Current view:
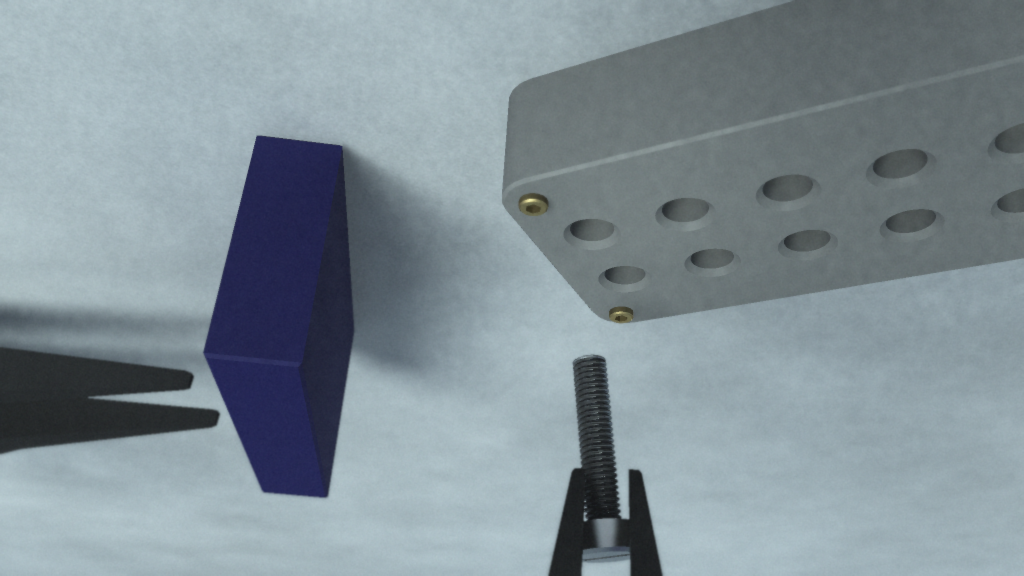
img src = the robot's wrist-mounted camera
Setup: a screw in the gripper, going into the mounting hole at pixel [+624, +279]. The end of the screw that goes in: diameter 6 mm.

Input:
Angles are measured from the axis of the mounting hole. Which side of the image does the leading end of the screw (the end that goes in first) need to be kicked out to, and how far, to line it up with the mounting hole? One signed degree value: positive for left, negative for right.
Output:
-5°
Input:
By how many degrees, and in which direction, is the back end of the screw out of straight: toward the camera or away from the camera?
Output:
4°, away from the camera
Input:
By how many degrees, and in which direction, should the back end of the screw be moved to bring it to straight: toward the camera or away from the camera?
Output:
4°, toward the camera
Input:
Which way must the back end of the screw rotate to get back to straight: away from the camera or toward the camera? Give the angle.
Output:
Toward the camera, 4°
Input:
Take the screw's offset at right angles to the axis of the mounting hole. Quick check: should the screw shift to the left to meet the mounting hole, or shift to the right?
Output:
It should shift to the right.
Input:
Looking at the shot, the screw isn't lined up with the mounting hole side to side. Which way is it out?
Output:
Left
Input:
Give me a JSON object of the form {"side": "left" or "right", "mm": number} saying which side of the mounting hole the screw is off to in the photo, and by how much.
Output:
{"side": "left", "mm": 6}
